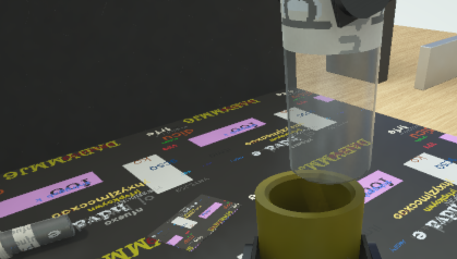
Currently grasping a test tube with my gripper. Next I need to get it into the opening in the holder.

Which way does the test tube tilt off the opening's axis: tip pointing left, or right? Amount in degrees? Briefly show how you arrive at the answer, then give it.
Tip at [330, 166]
30 mm back along its center line: [331, 44]
If it were straight, that would be at [335, 42]
The difference has a component of 3.8 px left
At about 4.44 px/mm, that's 3.8 / 4.44 = 0.9 mm
Its back end leans asin(0.9 / 30) = 2° that way, so its tip points right
Final answer: 2° right
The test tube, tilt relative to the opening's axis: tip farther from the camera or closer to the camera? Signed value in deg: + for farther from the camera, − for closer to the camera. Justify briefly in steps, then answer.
Tip at [330, 166]
30 mm back along its center line: [331, 44]
If it were straight, that would be at [335, 42]
The difference has a component of 1.1 px closer to the camera
At about 0.52 px/mm, that's 1.1 / 0.52 = 2.1 mm
Its back end leans asin(2.1 / 30) = 4° that way, so its tip points farther from the camera
Final answer: 4
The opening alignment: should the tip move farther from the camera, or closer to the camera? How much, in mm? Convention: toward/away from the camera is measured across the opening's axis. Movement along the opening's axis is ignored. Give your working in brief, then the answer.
Tip at [330, 166], opening at [309, 190]
Gap along the axis ≈ 6.0 mm
Pushed straight in, it lands at [329, 186]
Its miss has a component of 4.3 px farther from the camera
Scale that way ≈ 1.55 px/mm
Offset = 4.3 / 1.55 = 2.8 mm
Final answer: 2.8 mm closer
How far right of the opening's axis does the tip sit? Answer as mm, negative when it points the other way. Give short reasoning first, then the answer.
Tip at [330, 166], opening at [309, 190]
Gap along the axis ≈ 6.0 mm
Pushed straight in, it lands at [329, 186]
Its miss has a component of 19.3 px right
Scale that way ≈ 3.59 px/mm
Offset = 19.3 / 3.59 = 5.4 mm
Final answer: 5.4
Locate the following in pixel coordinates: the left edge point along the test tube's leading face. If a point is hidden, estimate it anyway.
[294, 167]
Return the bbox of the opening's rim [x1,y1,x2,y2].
[268, 174, 351, 210]
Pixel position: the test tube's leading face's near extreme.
[330, 184]
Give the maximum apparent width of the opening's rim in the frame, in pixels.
83
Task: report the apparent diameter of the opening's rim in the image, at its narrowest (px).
36
